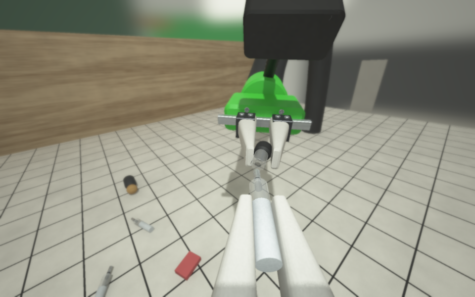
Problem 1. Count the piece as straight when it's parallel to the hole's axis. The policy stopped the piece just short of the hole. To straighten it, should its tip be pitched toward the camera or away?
Its tip should be pitched toward the camera.
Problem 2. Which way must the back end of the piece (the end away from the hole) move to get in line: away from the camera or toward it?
Away from the camera
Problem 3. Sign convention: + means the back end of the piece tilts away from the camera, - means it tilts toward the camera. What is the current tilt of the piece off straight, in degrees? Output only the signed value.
-4
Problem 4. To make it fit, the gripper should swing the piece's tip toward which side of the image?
Right
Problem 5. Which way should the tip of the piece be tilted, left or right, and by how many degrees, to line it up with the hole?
Right, 16 degrees
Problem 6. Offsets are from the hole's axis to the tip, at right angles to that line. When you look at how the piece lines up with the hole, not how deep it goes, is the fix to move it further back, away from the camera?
Yes
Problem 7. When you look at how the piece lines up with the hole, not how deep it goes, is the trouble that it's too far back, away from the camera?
No
